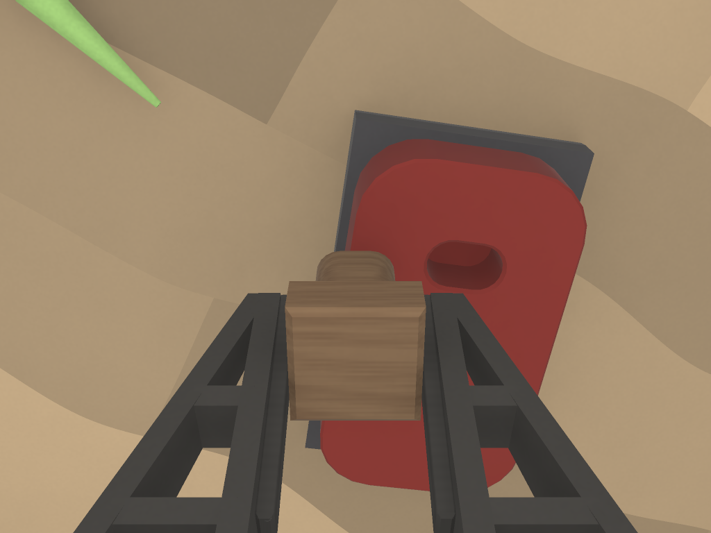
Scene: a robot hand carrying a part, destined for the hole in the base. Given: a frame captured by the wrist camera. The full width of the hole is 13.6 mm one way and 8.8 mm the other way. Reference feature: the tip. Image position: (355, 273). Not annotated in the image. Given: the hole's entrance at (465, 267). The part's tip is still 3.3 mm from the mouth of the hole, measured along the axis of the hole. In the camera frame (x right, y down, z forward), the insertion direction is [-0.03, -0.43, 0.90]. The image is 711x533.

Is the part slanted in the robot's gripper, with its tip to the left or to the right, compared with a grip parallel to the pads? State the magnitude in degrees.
0 degrees

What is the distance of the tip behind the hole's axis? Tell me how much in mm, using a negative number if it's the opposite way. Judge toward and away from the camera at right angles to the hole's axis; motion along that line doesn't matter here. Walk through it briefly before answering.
Tip at (355, 273), hole at (465, 267)
Gap along the axis ≈ 3.3 mm
Pushed straight in, it lands at (354, 265)
Its miss has a component of 25.7 px toward the viewer
Scale that way ≈ 5.1 px/mm
Offset = 25.7 / 5.1 = 5.0 mm
Final answer: -5.0

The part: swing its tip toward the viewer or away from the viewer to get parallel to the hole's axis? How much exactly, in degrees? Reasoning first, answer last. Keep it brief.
Tip at (355, 273)
20 mm back along its center line: (355, 334)
If it were straight, that would be at (359, 332)
The difference has a component of 1.5 px away from the viewer
At about 5.87 px/mm, that's 1.5 / 5.87 = 0.3 mm
Its back end leans asin(0.3 / 20) = 1° that way, so its tip points toward the viewer
Final answer: 1 degree away

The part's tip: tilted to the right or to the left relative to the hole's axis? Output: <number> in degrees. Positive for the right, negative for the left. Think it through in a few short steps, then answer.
Tip at (355, 273)
20 mm back along its center line: (355, 334)
If it were straight, that would be at (359, 332)
The difference has a component of 4.1 px to the left
At about 6.73 px/mm, that's 4.1 / 6.73 = 0.6 mm
Its back end leans asin(0.6 / 20) = 2° that way, so its tip points to the right
Final answer: 2

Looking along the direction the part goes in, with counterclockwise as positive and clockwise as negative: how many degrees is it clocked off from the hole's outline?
9°

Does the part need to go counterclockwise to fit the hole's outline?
No

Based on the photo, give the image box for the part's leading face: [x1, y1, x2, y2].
[316, 250, 393, 295]

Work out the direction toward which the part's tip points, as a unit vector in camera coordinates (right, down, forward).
[0.00, -0.44, 0.90]
